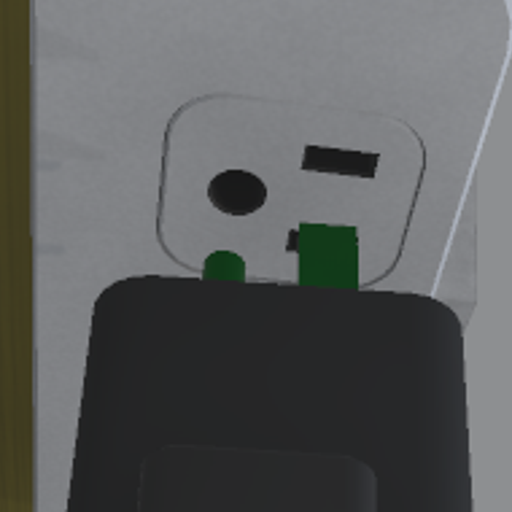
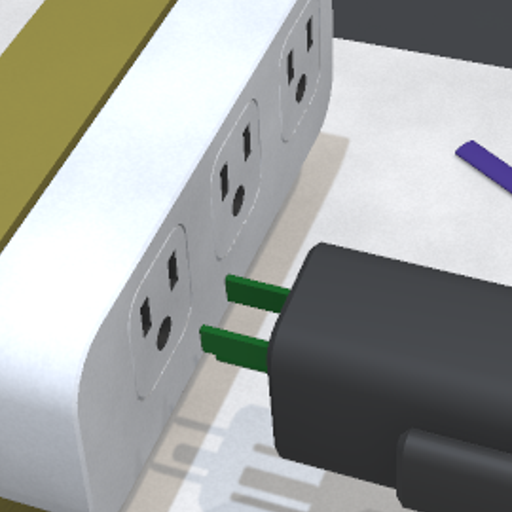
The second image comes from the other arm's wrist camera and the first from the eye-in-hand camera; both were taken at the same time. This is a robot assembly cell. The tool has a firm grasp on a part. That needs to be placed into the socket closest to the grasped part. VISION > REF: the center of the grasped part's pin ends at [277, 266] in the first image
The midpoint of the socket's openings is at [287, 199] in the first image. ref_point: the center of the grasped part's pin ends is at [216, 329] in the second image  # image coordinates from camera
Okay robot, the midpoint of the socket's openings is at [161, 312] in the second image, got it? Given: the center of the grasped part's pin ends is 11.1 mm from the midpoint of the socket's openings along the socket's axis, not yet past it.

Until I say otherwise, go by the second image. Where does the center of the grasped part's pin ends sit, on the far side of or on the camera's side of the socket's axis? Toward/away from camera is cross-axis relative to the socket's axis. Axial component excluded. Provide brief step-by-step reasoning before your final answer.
The second image: tip at [216, 329], socket at [161, 312]
The first image: tip at [277, 266], socket at [287, 199]
Let g be the gap along the axis, d the offset away from the second image's camera, and s the offset downward in the second image
s ≈ 0.5 mm
In the second image it looks 10.7 mm out along the axis: 0.95 g + 0.32 d = 10.7
In the first image it looks -0.9 mm across the axis (right is positive): -0.84 d - 0.54 s = -0.9
Solving: g = 11.0 mm, d = 0.8 mm
Final answer: far side
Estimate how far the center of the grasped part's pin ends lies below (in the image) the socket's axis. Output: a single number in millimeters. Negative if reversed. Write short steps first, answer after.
Tip at [216, 329], socket at [161, 312]
Gap along the axis ≈ 11.1 mm
Pushed straight in, it lands at [162, 315]
Its miss has a component of 2.8 px down in the image
Scale that way ≈ 5.28 px/mm
Offset = 2.8 / 5.28 = 0.5 mm
Final answer: 0.5
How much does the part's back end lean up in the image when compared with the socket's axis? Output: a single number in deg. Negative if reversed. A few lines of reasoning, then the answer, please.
Tip at [216, 329]
50 mm back along its center line: [471, 394]
If it were straight, that would be at [471, 394]
The difference has a component of 0.0 px down in the image
At about 5.56 px/mm, that's 0.0 / 5.56 = 0.0 mm
Its back end leans asin(0.0 / 50) = 0° that way
Final answer: 0
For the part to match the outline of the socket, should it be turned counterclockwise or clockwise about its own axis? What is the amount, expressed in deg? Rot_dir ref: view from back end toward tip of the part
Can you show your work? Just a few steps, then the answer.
Across its tip, its midline runs from [202, 357] to [229, 301]
Matched to the socket, that would run from [201, 356] to [229, 303]
So it's rolled about 4° counterclockwise
Final answer: 4° clockwise
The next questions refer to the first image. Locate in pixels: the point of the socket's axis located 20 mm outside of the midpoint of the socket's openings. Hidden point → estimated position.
[282, 325]
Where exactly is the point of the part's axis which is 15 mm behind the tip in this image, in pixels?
[273, 367]
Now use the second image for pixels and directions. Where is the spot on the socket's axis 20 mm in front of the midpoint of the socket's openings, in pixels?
[259, 337]
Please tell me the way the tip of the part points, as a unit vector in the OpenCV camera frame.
[-0.95, -0.21, 0.25]
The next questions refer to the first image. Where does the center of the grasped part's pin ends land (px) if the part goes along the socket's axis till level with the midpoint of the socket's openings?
[279, 198]
